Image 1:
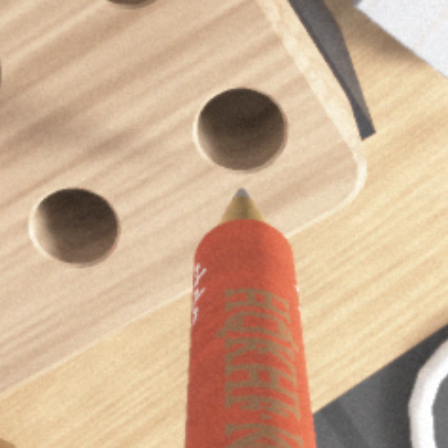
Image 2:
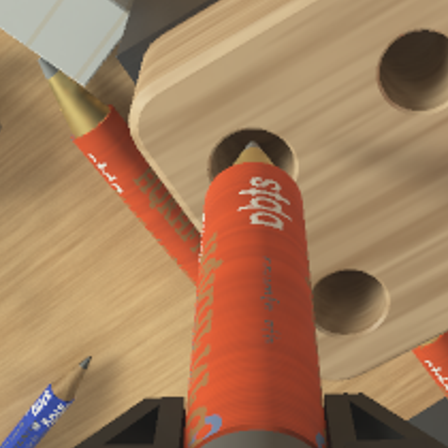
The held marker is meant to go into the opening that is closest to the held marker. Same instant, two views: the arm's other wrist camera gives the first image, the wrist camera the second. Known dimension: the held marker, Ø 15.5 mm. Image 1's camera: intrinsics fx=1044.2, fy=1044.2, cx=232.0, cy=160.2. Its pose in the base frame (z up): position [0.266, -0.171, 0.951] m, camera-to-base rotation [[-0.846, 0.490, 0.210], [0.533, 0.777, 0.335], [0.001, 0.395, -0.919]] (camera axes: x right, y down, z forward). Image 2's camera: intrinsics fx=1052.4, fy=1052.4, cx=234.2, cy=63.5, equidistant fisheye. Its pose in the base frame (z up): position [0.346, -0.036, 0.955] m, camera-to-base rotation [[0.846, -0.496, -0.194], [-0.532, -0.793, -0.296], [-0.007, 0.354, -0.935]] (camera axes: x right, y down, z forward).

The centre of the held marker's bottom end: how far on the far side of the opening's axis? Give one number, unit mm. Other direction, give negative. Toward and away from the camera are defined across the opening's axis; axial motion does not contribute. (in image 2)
-8.4

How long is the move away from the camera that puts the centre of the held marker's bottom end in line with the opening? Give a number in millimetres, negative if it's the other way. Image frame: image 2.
8.4

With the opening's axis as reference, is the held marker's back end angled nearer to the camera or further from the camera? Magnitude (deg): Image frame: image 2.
2° nearer

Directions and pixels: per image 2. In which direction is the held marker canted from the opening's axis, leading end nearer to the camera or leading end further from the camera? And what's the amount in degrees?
2° further

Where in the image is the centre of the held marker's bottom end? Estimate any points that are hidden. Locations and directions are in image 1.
[241, 191]

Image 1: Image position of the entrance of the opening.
[240, 131]

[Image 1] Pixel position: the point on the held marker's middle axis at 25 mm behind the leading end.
[244, 265]

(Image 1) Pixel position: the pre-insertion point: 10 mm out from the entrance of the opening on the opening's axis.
[241, 152]

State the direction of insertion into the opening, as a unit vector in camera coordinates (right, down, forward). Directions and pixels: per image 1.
[0.00, -0.40, 0.92]

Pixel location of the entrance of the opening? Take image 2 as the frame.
[253, 168]

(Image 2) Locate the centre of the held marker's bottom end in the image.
[253, 145]

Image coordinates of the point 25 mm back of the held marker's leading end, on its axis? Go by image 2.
[253, 208]

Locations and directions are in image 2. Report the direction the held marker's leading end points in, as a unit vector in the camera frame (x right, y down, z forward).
[0.01, -0.32, 0.95]

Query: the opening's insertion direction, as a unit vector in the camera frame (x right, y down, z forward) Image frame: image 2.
[0.01, -0.35, 0.94]

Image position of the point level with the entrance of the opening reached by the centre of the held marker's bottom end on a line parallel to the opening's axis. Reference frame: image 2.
[252, 127]

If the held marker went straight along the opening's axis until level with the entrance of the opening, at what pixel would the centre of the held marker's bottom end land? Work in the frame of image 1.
[241, 173]
